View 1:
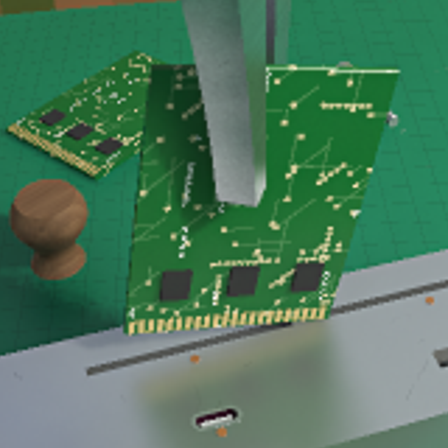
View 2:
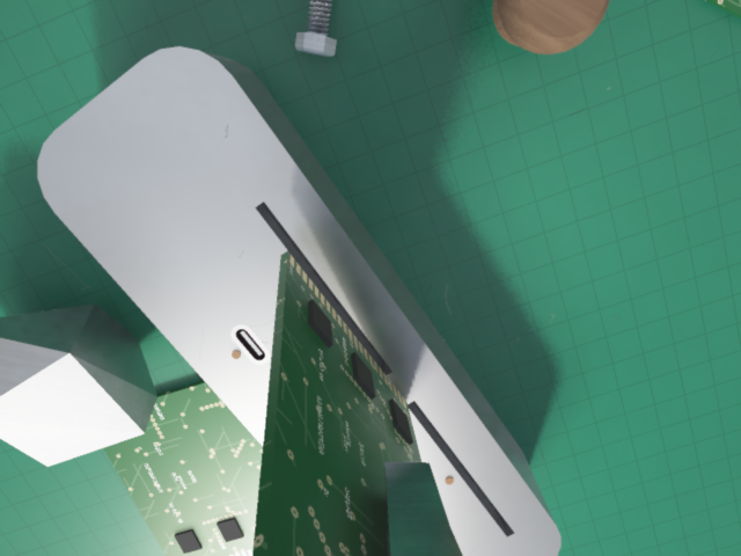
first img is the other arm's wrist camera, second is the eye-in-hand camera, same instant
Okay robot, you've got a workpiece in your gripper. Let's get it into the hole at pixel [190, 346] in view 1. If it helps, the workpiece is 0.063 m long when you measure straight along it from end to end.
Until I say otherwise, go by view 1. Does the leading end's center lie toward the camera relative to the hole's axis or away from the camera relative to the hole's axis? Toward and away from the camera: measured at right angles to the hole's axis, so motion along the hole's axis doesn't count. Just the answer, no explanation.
away
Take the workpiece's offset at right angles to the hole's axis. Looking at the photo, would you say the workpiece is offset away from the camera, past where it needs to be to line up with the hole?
Yes
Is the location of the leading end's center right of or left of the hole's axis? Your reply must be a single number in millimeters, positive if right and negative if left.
8.6
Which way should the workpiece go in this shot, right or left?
It should go left.
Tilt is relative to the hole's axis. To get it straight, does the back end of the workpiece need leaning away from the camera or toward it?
Toward the camera
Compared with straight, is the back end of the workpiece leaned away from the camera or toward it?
Away from the camera
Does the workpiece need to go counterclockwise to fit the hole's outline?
Yes
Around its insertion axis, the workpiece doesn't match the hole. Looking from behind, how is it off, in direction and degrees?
Clockwise by 2°
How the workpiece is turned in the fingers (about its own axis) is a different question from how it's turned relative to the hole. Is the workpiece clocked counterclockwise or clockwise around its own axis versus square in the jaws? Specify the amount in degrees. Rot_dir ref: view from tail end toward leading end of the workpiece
counterclockwise, 31°
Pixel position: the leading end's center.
[228, 324]
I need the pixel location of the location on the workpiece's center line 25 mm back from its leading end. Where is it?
[246, 234]
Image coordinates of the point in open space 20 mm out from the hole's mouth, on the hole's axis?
[183, 279]
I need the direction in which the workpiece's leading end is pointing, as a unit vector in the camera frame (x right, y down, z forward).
[-0.16, 0.70, 0.69]
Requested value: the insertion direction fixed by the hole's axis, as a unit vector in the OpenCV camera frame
[0.01, 0.68, 0.73]
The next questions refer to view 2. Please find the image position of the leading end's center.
[349, 334]
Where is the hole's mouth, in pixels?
[327, 294]
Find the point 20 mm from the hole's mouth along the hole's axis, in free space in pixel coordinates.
[320, 334]
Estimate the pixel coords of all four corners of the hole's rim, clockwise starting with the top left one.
[255, 207], [263, 201], [392, 371], [384, 376]
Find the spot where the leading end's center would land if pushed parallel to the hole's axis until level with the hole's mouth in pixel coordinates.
[350, 326]
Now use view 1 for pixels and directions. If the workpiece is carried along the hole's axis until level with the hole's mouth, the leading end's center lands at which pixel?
[229, 338]
